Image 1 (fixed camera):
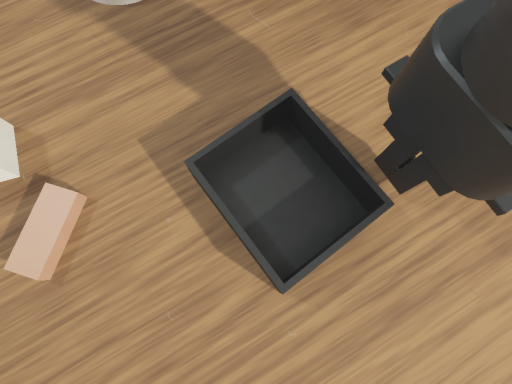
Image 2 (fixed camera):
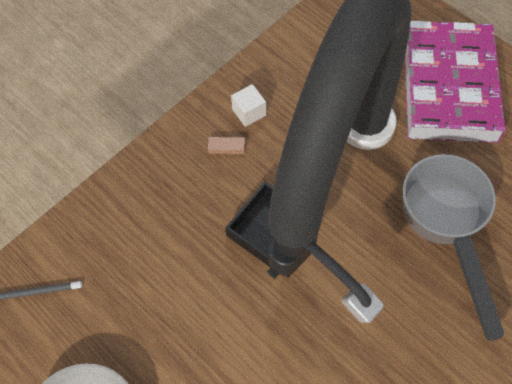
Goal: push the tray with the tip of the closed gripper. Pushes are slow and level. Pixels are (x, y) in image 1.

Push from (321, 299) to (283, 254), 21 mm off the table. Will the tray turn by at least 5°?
Yes
